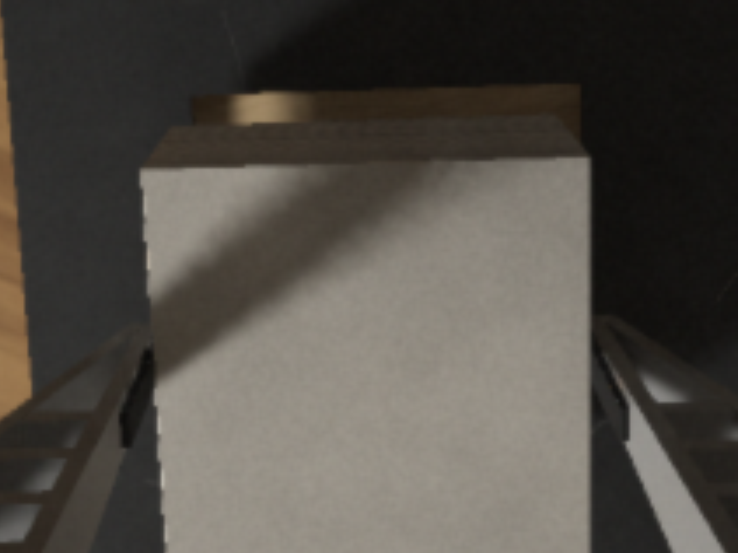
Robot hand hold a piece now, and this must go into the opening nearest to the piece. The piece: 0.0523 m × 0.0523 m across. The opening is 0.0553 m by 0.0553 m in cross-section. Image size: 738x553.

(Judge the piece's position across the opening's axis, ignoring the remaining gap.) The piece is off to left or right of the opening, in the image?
Left

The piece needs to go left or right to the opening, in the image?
Right

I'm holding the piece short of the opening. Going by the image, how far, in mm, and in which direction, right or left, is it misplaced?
3 mm, left

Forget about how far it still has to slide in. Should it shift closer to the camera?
Yes
